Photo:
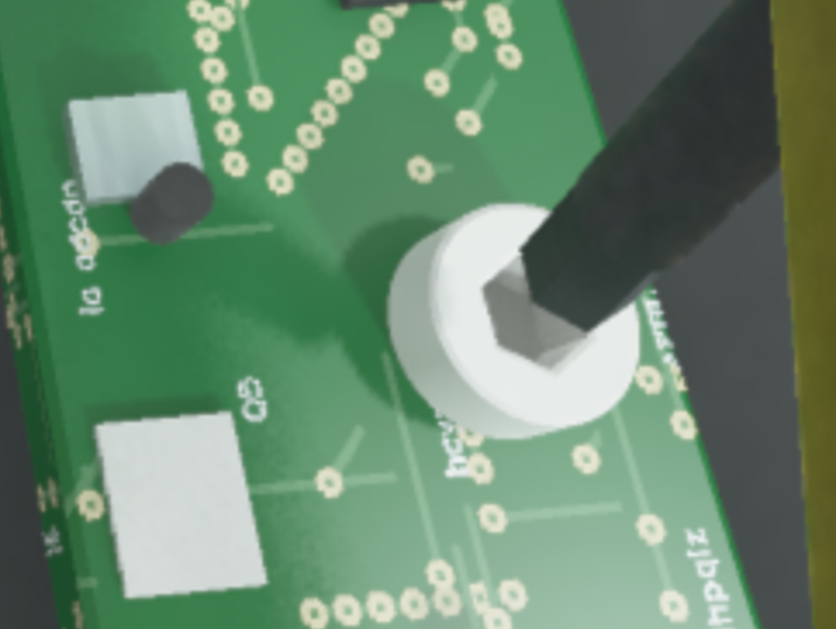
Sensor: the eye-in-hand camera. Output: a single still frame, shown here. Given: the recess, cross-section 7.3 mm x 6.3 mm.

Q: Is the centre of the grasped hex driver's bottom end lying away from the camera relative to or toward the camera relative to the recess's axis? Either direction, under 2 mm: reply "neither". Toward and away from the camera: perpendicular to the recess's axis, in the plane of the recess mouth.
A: Toward

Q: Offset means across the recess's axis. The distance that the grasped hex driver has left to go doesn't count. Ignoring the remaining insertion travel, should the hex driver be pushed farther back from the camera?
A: Yes.

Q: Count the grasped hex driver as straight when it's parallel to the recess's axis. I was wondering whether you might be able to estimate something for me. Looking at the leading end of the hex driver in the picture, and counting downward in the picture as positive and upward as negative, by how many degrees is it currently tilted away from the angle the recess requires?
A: +11°

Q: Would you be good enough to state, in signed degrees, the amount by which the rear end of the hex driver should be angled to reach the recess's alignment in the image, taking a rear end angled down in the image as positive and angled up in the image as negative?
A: +11°

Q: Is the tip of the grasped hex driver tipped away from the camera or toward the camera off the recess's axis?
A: Toward

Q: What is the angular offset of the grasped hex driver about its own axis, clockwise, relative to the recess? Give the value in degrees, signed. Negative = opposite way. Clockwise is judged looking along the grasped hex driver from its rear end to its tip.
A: 6

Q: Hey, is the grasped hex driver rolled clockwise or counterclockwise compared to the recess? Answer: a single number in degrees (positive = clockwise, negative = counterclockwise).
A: 6
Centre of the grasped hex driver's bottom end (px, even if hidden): (569, 280)
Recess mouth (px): (536, 311)
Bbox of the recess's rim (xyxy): [484, 256, 588, 366]
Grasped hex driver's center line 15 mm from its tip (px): (667, 177)
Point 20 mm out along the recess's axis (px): (664, 259)
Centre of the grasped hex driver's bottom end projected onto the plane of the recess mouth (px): (495, 311)
